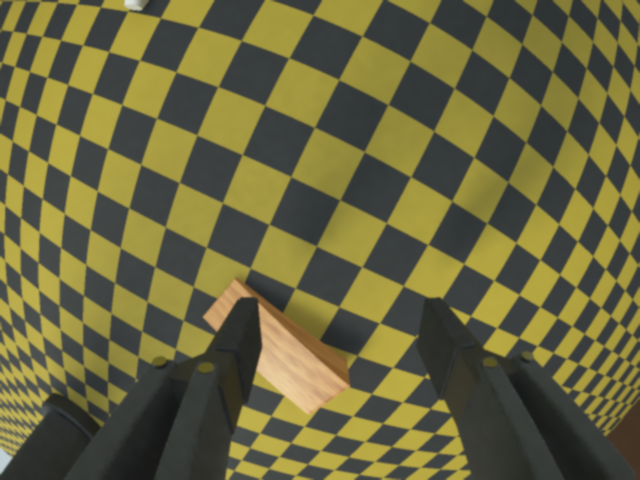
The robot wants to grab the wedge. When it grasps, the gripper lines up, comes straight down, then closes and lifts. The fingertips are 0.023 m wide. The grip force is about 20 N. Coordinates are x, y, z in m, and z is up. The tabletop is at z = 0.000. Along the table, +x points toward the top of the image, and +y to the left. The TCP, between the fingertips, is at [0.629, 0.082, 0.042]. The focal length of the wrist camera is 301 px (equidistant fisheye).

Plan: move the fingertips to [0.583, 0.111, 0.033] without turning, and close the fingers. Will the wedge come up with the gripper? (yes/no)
no

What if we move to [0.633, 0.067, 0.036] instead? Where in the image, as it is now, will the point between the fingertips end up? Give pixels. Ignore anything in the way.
[375, 310]

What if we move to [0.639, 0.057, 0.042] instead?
[401, 303]

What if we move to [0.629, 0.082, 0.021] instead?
[339, 302]

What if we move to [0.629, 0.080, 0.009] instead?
[342, 291]

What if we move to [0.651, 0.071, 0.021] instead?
[365, 261]

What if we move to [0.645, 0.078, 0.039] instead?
[351, 289]
